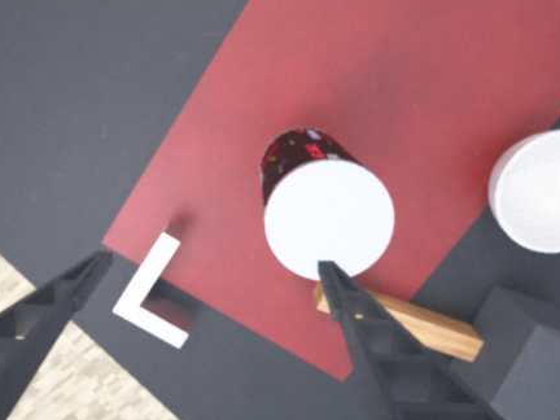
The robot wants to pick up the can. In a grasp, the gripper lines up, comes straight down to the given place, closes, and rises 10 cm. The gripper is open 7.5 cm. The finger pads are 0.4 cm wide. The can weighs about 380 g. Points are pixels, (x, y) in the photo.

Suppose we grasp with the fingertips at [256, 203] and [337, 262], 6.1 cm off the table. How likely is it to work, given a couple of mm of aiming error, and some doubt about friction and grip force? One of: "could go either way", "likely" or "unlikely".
unlikely
